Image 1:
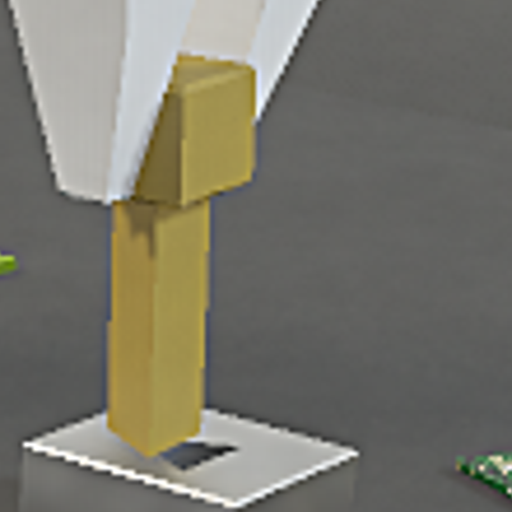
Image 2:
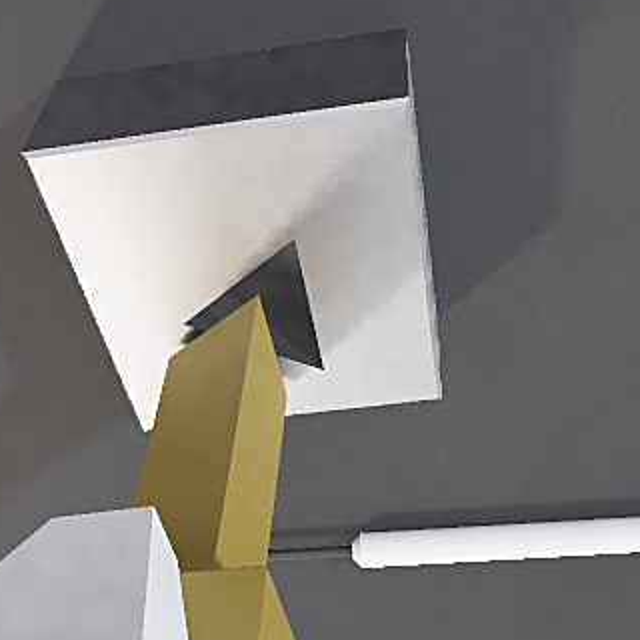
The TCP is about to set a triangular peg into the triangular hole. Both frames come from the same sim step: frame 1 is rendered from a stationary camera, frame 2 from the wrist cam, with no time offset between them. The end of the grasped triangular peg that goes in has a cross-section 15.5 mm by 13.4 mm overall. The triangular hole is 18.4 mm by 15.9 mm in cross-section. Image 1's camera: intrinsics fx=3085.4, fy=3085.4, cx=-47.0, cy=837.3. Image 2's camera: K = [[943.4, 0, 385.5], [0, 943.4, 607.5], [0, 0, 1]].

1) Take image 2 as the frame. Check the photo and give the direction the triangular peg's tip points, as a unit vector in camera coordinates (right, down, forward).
[0.02, -0.81, 0.59]

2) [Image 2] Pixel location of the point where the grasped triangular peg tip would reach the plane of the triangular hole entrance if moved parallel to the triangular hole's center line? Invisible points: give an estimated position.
(239, 343)

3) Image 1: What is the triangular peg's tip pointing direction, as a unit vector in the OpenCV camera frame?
[0.00, 0.89, 0.45]

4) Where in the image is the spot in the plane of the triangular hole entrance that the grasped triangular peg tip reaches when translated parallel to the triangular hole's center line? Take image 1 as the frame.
(151, 449)

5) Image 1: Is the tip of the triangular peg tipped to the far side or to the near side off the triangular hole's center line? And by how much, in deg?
1° to the far side

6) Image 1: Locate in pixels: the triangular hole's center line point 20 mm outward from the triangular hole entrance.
(197, 334)

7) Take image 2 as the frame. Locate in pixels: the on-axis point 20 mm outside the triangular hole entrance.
(253, 421)

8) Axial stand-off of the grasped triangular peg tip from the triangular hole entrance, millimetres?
1.7 mm

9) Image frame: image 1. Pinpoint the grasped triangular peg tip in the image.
(152, 440)

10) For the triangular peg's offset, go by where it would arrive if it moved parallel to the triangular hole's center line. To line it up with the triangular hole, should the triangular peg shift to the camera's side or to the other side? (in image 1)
the other side

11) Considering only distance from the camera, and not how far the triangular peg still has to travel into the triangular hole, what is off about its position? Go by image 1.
It is too close to the camera

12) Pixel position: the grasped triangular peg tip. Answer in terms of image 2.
(238, 351)

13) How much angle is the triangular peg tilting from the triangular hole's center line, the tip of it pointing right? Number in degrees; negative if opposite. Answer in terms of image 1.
3

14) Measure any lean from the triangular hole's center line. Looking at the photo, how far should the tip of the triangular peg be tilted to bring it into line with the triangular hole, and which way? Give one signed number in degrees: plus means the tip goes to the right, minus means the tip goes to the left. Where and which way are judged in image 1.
-3°

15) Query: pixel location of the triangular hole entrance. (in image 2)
(267, 313)

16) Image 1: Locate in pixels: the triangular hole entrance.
(185, 451)

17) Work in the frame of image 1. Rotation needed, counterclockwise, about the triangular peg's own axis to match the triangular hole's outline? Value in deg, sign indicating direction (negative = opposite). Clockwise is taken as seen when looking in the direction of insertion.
0

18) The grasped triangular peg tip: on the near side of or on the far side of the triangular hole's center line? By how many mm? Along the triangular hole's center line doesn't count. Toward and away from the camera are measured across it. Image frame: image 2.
4.9 mm to the far side

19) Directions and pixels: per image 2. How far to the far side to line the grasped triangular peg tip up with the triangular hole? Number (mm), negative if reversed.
-4.9
